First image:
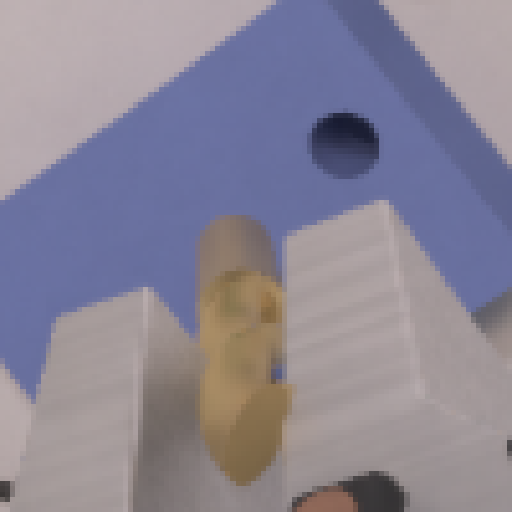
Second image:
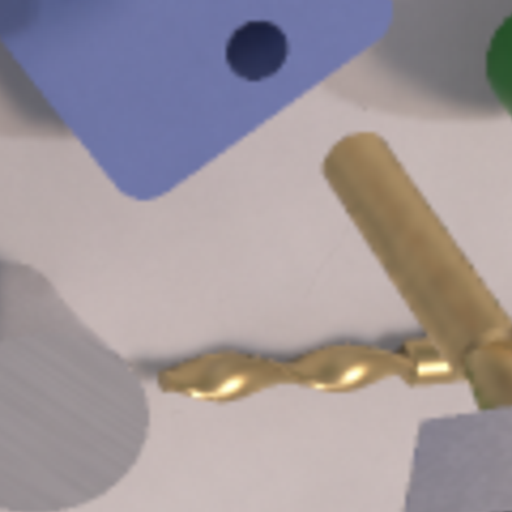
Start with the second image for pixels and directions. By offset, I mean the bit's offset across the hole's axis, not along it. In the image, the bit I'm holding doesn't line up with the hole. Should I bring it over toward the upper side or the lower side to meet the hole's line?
lower
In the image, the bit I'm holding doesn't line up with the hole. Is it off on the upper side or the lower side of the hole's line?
upper
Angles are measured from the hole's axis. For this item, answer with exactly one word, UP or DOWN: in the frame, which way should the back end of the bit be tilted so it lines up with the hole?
UP
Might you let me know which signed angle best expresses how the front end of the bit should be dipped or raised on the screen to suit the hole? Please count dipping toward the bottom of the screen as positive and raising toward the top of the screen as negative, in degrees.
+17°
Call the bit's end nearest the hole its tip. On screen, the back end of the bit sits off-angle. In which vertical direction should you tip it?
Up
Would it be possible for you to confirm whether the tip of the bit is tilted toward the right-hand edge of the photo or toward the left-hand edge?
It is tilted toward the left-hand edge.
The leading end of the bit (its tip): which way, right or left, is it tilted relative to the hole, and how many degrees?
Left, 5°
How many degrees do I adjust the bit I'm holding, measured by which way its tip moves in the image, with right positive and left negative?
5°
